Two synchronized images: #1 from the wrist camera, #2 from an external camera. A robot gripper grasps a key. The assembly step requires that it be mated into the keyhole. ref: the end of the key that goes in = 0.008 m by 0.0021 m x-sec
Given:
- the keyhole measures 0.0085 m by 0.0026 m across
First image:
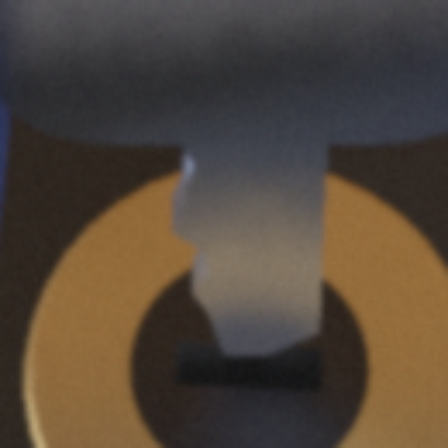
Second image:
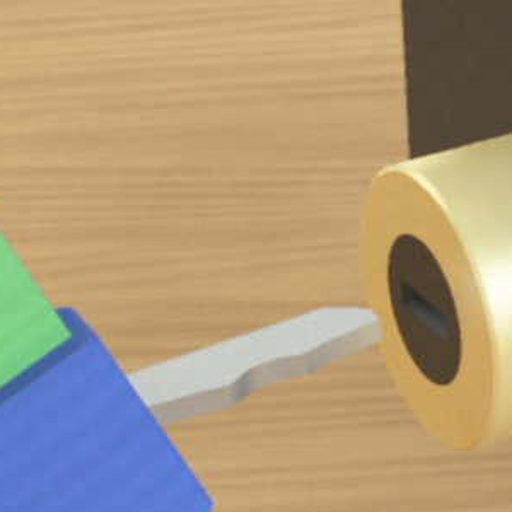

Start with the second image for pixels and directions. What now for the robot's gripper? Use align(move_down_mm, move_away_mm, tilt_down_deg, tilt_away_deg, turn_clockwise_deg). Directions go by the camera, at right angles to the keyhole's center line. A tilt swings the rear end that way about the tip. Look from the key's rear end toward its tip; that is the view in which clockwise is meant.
align(0.0, -0.1, -3, -4, 4)
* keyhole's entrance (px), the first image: (248, 366)
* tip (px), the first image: (246, 336)
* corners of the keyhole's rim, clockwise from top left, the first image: (177, 341), (323, 348), (321, 392), (174, 384)
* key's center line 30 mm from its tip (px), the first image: (243, 67)
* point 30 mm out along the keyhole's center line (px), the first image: (219, 153)
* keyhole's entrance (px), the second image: (423, 309)
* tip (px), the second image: (375, 324)
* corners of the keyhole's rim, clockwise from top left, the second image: (401, 277), (445, 316), (447, 342), (402, 303)
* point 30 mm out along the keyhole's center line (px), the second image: (105, 403)
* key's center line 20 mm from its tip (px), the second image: (162, 397)
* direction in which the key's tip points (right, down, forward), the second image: [0.87, -0.28, 0.41]
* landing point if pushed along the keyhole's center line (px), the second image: (423, 310)
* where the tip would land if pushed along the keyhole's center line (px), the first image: (250, 365)
